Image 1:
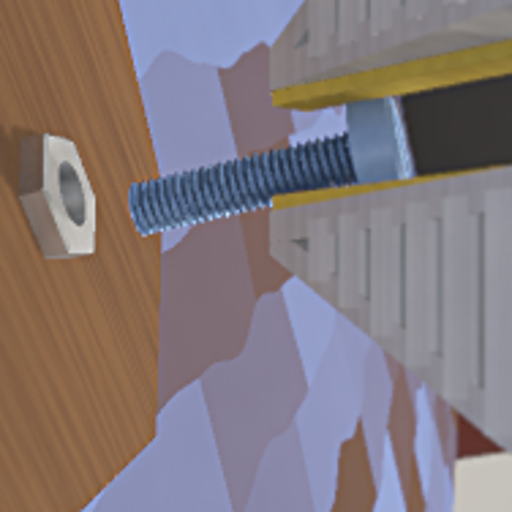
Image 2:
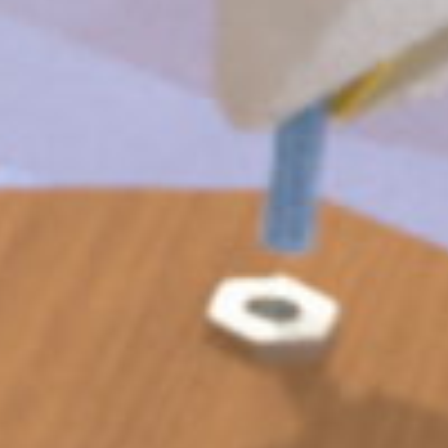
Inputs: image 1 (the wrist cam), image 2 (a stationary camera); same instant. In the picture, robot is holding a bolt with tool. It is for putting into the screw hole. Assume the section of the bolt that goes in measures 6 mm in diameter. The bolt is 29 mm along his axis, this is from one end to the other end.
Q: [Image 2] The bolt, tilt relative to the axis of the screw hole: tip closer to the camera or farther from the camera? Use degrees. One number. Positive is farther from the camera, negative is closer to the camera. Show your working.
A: If it were straight, the bolt would be seen about 63° from end-on
It's seen about 63° from end-on
Its rear end leans 63 - 63 = 0°
Final answer: 0
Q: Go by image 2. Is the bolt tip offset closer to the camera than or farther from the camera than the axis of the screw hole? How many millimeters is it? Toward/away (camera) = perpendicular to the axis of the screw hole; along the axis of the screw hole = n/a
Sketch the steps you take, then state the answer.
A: Image 2: tip at [287, 243], screw hole at [272, 308]
Image 1: tip at [137, 210], screw hole at [72, 193]
Let g be the gap along the axis, d the offset away from image 2's camera, and s the offset to the right in image 2
s ≈ 0.9 mm
In image 2 it looks 7.3 mm out along the axis: 0.88 g + 0.47 d = 7.3
In image 1 it looks 3.4 mm across the axis (down is positive): 0.85 d + 0.52 s = 3.4
Solving: g = 6.5 mm, d = 3.4 mm
Final answer: 3.4 mm farther
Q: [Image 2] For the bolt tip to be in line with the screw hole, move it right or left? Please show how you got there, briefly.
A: Tip at [287, 243], screw hole at [272, 308]
Gap along the axis ≈ 6.4 mm
Pushed straight in, it lands at [281, 294]
Its miss has a component of 8.0 px right
Scale that way ≈ 8.99 px/mm
Offset = 8.0 / 8.99 = 0.9 mm
Final answer: left
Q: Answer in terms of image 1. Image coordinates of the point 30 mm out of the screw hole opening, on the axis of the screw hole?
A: [343, 126]
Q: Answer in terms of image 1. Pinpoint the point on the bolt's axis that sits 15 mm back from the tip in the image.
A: [270, 178]
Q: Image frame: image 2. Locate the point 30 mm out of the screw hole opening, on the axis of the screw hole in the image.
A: [298, 60]
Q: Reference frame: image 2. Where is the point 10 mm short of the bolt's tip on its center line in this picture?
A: [296, 161]
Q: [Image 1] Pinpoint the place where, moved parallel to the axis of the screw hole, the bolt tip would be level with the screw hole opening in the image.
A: [83, 222]
